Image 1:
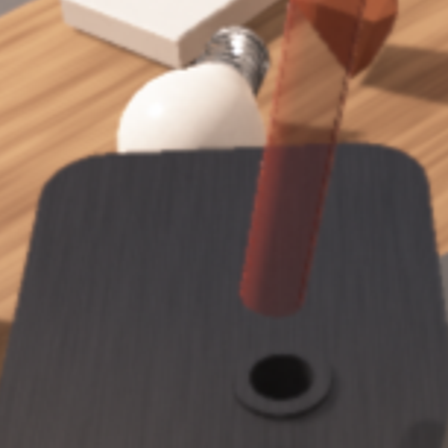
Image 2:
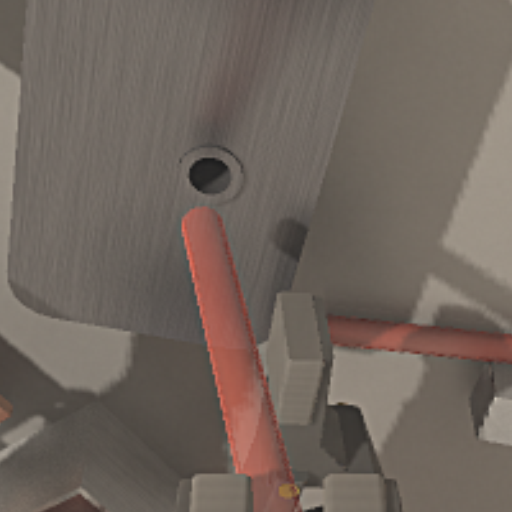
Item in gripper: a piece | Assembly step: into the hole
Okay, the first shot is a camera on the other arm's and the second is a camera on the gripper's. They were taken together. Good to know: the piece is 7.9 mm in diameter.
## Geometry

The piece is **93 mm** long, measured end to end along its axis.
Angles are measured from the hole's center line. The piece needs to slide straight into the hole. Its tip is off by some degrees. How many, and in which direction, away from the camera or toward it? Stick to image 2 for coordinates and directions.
2 degrees, away from the camera.
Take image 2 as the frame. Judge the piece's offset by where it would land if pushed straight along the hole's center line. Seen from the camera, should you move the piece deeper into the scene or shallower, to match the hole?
Shallower
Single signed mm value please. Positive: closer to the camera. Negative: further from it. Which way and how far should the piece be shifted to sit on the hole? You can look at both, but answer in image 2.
1
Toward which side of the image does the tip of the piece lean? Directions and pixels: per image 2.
Left
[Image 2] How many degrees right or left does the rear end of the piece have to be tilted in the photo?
11° left.
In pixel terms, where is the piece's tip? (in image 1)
(272,296)
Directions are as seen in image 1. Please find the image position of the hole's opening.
(281,376)
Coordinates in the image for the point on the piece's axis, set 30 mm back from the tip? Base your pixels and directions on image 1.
(311,88)
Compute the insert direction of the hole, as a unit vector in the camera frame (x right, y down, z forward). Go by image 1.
[0.11, 0.76, 0.64]
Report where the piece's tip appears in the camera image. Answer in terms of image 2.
(202,224)
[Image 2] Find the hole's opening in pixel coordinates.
(210,176)
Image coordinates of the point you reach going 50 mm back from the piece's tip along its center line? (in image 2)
(245,399)
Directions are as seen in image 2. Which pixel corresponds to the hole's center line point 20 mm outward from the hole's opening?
(204,233)
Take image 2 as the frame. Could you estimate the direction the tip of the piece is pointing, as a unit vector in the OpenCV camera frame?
[-0.20, -0.66, 0.72]
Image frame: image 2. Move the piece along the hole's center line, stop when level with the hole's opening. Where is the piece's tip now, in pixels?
(206,180)
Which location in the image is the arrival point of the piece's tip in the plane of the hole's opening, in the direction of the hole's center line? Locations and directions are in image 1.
(277,383)
